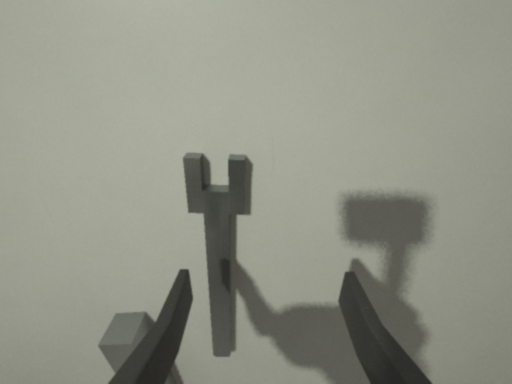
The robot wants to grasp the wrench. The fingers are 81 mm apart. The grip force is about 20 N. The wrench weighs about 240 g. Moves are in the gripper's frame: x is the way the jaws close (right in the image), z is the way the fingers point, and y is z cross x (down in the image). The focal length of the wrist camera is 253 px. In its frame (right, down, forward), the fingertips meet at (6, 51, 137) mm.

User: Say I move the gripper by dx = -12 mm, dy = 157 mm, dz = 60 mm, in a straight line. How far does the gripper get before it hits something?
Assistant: About 127 mm

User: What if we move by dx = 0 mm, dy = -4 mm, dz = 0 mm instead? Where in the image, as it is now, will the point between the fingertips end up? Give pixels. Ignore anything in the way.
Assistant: (266, 280)

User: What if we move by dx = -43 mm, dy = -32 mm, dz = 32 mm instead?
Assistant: (193, 203)
